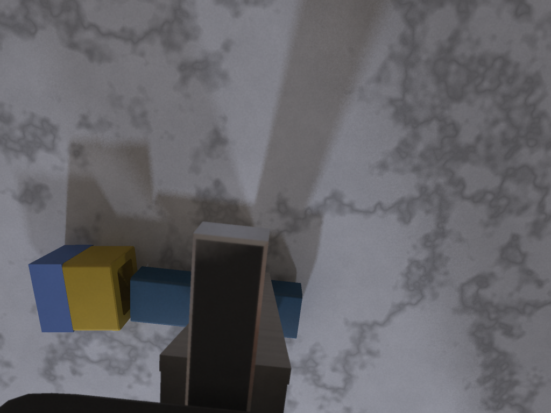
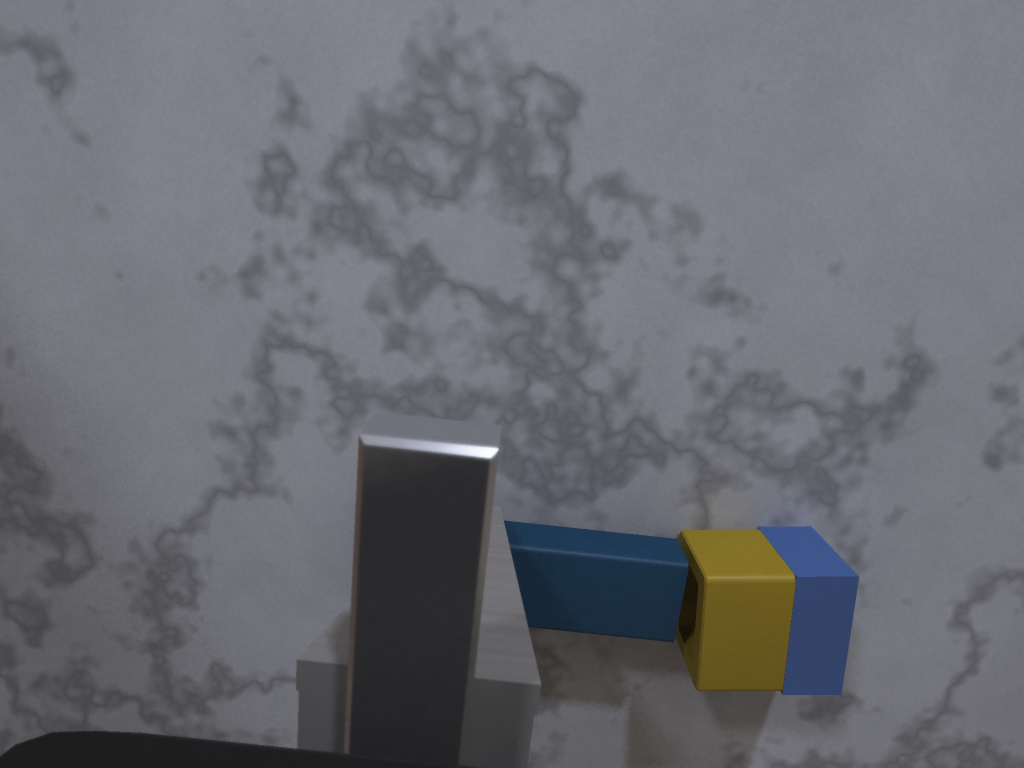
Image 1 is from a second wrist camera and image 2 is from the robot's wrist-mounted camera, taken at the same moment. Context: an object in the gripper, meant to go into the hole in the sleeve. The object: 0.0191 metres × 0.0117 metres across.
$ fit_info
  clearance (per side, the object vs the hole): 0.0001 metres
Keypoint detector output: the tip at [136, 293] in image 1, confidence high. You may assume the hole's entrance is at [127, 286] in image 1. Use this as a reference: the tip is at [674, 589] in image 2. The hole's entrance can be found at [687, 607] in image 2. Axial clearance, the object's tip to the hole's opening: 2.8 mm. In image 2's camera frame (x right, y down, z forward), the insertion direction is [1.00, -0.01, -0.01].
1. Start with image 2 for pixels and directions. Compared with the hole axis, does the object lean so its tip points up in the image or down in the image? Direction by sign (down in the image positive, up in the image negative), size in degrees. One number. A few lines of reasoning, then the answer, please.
Tip at [674, 589]
30 mm back along its center line: [537, 574]
If it were straight, that would be at [536, 590]
The difference has a component of 14.9 px up in the image
At about 4.83 px/mm, that's 14.9 / 4.83 = 3.1 mm
Its tail end leans asin(3.1 / 30) = 6° that way, so its tip points down in the image
So: +6

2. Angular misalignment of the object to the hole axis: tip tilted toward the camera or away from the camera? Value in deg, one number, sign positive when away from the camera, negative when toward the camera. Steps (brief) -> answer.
If it were straight, the object would be seen about 77° from end-on
It's seen about 73° from end-on
Its tail end leans 77 - 73 = 4° toward the camera, so its tip points away from the camera
So: +4

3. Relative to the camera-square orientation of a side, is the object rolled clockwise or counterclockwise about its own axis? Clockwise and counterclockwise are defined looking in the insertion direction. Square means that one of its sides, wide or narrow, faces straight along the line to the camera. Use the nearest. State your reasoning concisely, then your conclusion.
Across its tip, its midline runs from [667, 627] to [682, 549]
Square to the camera, that would run from [673, 636] to [675, 544]
So it's rolled about 31° clockwise
So: Clockwise

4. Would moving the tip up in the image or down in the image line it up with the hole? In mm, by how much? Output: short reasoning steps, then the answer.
Tip at [674, 589], hole at [687, 607]
Gap along the axis ≈ 2.8 mm
Pushed straight in, it lands at [687, 589]
Its miss has a component of 18.0 px up in the image
Scale that way ≈ 4.9 px/mm
Offset = 18.0 / 4.9 = 3.7 mm
So: Down, 3.7 mm
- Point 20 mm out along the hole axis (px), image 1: [177, 286]
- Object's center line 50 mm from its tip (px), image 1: [260, 306]
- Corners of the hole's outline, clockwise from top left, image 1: [117, 270], [131, 257], [136, 300], [123, 316]
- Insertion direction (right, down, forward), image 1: [-1.00, 0.01, 0.03]
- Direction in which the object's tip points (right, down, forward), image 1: [-0.99, -0.11, -0.01]
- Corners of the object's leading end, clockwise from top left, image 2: [675, 536], [689, 564], [673, 644], [661, 611]
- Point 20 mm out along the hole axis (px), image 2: [595, 607]
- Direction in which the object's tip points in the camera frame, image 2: [0.99, 0.11, 0.01]
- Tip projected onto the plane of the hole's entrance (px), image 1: [130, 293]

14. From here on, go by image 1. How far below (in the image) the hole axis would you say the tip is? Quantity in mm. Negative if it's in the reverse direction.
+2.6
